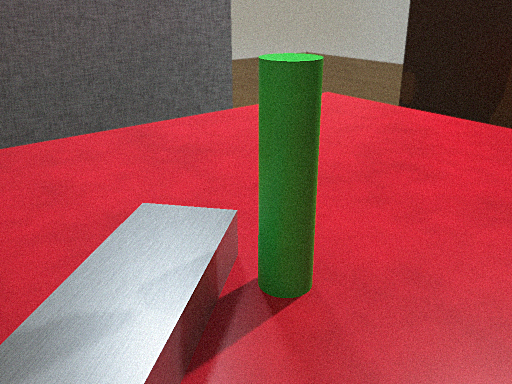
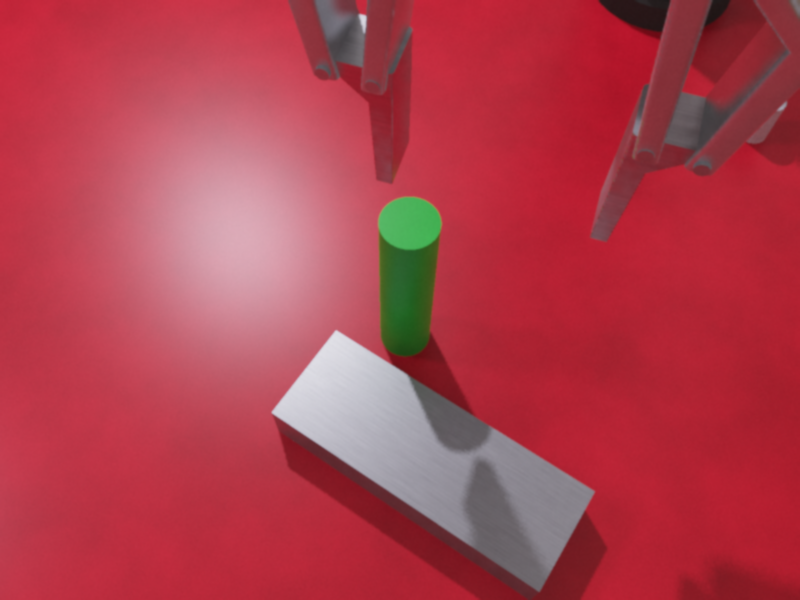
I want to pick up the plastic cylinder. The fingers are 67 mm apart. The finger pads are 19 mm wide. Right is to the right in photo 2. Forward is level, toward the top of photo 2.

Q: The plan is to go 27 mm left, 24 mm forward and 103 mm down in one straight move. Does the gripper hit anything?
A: No
